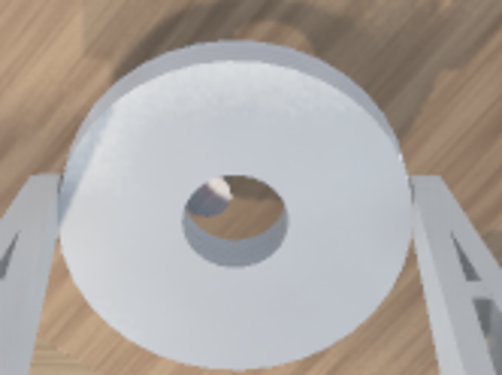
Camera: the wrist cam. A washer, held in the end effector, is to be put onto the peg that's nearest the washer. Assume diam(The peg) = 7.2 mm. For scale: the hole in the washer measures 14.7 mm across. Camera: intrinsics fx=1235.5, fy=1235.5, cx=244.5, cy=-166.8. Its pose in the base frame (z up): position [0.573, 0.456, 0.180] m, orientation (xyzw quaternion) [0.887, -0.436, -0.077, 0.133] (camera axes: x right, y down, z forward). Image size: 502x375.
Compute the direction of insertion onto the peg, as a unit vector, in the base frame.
[0.00, 0.00, -1.00]
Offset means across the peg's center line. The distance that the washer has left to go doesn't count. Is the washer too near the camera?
Yes
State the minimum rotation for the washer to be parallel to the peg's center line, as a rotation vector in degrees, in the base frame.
[-1, -2, 0]
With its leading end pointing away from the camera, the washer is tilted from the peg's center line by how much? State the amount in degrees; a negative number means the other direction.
1
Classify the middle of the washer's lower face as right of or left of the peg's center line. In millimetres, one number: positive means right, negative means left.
4.2
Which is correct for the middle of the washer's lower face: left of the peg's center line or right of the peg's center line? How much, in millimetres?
4.2 mm right
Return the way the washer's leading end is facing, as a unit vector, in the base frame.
[-0.03, 0.01, -1.00]
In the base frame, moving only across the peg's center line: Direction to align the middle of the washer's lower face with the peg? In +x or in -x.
-x
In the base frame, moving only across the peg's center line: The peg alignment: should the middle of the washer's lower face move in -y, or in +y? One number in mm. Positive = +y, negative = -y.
3.0
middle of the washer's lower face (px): [235, 195]
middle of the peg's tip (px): [205, 195]
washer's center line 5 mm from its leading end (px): [235, 215]
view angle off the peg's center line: 34°
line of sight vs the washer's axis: 33°
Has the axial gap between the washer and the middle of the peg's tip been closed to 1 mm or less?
yes
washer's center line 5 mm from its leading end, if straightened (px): [234, 216]
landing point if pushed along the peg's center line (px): [235, 191]
